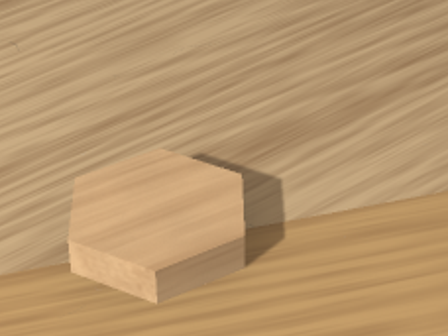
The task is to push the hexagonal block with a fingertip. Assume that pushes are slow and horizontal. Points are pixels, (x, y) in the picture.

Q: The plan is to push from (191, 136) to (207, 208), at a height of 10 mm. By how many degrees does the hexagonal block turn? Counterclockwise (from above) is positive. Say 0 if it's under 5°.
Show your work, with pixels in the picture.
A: In the picture, it goes mostly down.
The center of mass is at (158, 222). Projected to the push's height, it's at (158, 216).
The push's line passes right of the center of mass.
Pushing down, right of the center of mass, turns it clockwise.
Answer: -19
